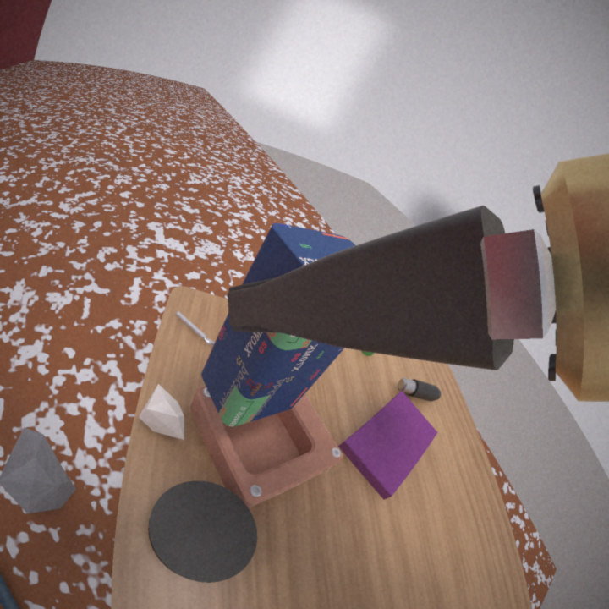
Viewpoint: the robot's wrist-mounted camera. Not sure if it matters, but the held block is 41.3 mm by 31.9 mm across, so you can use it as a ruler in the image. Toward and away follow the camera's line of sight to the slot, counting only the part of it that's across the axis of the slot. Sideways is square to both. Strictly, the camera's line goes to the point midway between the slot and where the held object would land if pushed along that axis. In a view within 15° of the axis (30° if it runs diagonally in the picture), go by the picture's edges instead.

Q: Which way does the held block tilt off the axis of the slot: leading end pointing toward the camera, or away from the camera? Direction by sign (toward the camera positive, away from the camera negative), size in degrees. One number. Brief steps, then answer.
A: Leading end at (248, 390)
30 mm back along its center line: (274, 351)
If it were straight, that would be at (272, 353)
The difference has a component of 2.9 px away from the camera
At about 1.69 px/mm, that's 2.9 / 1.69 = 1.7 mm
Its back end leans asin(1.7 / 30) = 3° that way, so its leading end points toward the camera
=> 3
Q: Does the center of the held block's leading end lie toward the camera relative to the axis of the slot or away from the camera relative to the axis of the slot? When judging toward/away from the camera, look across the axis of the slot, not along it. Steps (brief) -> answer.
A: Leading end at (248, 390), slot at (270, 434)
Gap along the axis ≈ 16.8 mm
Pushed straight in, it lands at (238, 405)
Its miss has a component of 3.0 px away from the camera
Scale that way ≈ 1.58 px/mm
Offset = 3.0 / 1.58 = 1.9 mm
=> Away
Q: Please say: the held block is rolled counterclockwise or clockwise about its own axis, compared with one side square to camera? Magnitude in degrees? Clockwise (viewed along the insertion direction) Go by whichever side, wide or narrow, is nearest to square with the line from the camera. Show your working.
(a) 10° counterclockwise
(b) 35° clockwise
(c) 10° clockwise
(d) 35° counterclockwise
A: Across its leading end, its midline runs from (235, 364) to (264, 417)
Square to the camera, that would run from (221, 371) to (276, 407)
So it's rolled about 35° clockwise
=> b
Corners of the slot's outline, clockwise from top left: (221, 417), (287, 398), (316, 448), (250, 476)
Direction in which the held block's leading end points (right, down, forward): [-0.47, 0.71, 0.52]
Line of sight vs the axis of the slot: 33°
